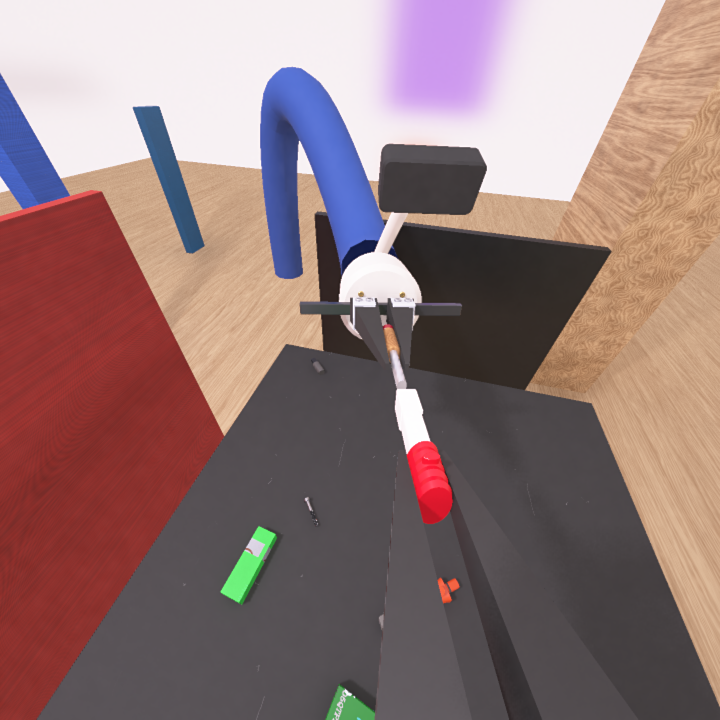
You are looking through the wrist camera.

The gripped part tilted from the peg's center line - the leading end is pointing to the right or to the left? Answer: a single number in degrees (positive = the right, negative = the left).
0
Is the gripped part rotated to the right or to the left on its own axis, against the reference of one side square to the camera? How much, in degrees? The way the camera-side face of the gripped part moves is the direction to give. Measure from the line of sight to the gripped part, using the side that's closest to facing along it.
right, 17°
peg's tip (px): [401, 386]
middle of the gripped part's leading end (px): [405, 399]
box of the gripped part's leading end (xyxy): [394, 389, 416, 409]
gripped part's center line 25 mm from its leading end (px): [415, 437]
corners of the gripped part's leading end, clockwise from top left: [396, 389], [416, 389], [413, 409], [394, 409]
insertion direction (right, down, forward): [-0.04, -0.47, 0.88]
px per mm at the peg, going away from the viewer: 1.6
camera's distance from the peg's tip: 15.3 cm
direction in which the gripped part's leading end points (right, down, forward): [-0.04, -0.47, 0.88]
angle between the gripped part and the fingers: 0°
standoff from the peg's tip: 10.4 mm
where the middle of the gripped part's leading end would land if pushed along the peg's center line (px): [401, 386]
